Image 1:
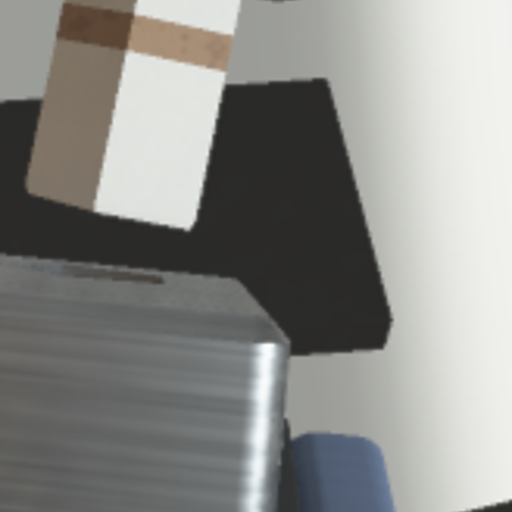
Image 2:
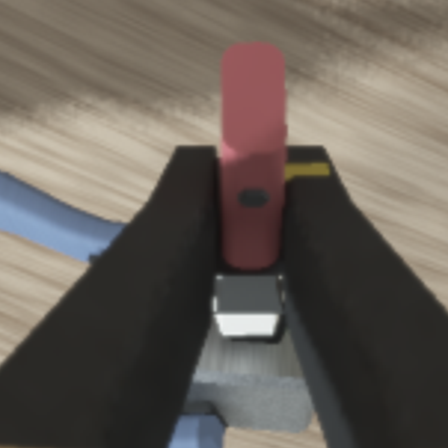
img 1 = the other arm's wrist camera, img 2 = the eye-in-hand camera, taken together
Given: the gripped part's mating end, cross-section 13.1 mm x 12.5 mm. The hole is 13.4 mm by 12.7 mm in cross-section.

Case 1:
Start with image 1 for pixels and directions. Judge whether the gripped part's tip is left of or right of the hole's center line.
Right
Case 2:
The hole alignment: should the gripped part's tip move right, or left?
Left
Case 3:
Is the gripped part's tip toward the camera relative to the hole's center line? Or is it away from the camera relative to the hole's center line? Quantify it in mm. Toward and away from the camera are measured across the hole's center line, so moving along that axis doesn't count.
1.8 mm toward
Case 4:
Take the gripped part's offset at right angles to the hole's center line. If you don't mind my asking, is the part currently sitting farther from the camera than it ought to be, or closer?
closer
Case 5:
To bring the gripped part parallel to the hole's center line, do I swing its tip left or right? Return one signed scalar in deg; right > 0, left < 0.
+6
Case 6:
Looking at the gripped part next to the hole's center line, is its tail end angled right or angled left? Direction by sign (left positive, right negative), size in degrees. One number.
-6
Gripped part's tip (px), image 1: (113, 210)
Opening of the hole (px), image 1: (88, 272)
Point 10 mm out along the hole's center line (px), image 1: (100, 142)
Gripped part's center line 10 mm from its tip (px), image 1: (140, 81)
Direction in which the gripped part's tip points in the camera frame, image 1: [-0.20, 0.98, -0.02]
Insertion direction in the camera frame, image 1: [-0.10, 0.99, -0.04]
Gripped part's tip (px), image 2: (247, 305)
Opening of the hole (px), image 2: (257, 314)
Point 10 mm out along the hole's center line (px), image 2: (260, 284)
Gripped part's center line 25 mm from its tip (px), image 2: (249, 237)
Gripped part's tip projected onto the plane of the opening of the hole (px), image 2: (246, 320)
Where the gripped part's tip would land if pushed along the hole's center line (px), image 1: (107, 276)
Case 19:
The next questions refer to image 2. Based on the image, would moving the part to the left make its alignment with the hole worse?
Yes
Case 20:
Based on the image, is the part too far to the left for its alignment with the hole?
Yes
